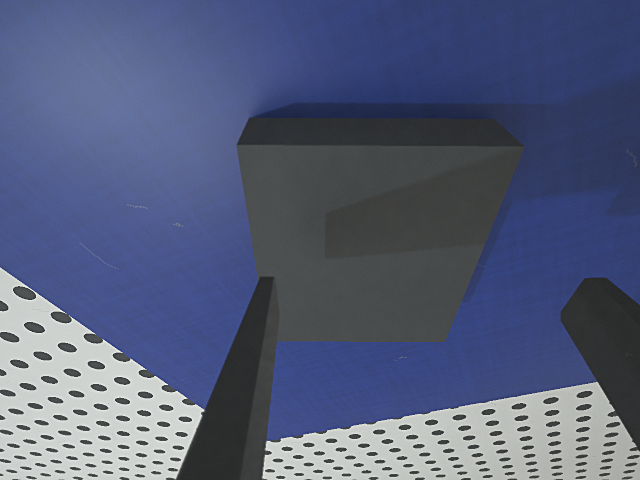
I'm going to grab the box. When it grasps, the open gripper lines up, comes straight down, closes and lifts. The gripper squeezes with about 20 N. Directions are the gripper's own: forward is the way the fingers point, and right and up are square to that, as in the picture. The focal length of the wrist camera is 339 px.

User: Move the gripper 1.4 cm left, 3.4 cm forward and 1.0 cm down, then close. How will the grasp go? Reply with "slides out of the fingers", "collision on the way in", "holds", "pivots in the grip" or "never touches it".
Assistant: holds
